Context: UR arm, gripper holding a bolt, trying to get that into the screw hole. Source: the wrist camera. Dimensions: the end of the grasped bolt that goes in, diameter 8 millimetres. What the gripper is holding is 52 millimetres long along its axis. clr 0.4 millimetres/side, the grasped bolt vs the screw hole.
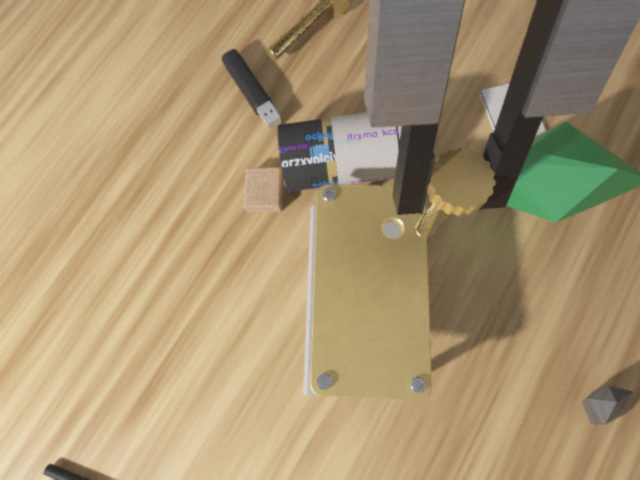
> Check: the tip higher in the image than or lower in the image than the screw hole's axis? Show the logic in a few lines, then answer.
Tip at (424, 228), screw hole at (392, 228)
Gap along the axis ≈ 8.0 mm
Pushed straight in, it lands at (420, 234)
Its miss has a component of 6.1 px down in the image
Scale that way ≈ 2.26 px/mm
Offset = 6.1 / 2.26 = 2.7 mm
Answer: Lower
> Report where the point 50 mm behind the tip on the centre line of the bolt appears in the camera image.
(460, 181)
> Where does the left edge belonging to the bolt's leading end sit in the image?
(415, 229)
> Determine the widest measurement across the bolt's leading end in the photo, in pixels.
19 px
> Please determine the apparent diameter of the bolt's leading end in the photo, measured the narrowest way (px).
18 px
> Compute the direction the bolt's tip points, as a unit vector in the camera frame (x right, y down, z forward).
[0.03, 0.25, 0.97]
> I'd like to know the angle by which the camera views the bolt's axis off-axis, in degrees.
20°
